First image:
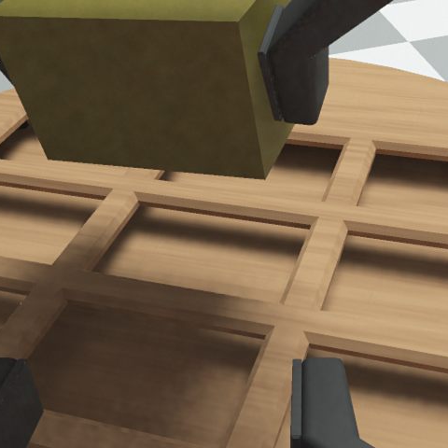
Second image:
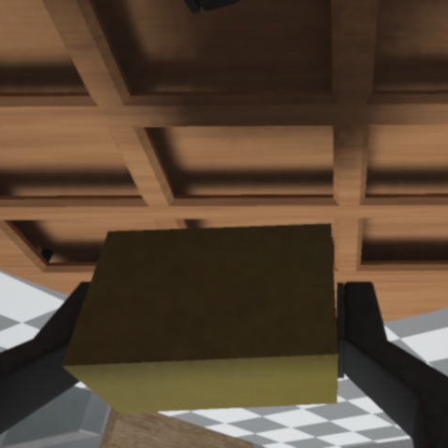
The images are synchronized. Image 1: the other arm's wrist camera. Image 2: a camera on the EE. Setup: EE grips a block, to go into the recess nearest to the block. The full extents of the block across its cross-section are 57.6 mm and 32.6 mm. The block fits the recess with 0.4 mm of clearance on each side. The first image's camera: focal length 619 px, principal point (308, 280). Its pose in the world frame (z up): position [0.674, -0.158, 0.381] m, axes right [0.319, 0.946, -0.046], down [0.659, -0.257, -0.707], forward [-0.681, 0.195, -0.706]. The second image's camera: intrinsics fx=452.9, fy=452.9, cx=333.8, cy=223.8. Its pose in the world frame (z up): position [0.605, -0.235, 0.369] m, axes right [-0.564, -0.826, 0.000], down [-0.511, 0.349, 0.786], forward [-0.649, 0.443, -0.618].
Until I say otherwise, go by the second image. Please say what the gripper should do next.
Swing the block's rear end 2.3° to the left, pivoting on its leading end. Shift the block 1.4 mm nearer to the camera. Then guide it straight in.
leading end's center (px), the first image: (179, 132)
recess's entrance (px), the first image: (200, 242)
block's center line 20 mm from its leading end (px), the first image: (158, 57)
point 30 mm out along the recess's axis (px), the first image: (181, 155)
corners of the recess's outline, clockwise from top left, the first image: (136, 195), (311, 219), (278, 298), (84, 265)
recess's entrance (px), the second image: (245, 169)
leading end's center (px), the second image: (231, 262)
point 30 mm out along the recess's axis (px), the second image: (233, 242)
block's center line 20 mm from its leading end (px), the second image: (223, 326)
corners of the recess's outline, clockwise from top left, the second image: (141, 131), (332, 130), (333, 202), (173, 202)
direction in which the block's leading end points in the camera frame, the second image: [-0.04, -0.78, 0.63]
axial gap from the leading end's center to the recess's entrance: 36.1 mm
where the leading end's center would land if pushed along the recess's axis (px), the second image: (246, 172)
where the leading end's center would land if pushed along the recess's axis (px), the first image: (202, 239)
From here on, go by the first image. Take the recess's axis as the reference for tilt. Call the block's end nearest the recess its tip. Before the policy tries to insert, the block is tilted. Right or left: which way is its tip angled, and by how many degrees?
Right, 2.6 degrees
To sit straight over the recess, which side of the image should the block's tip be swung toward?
Left
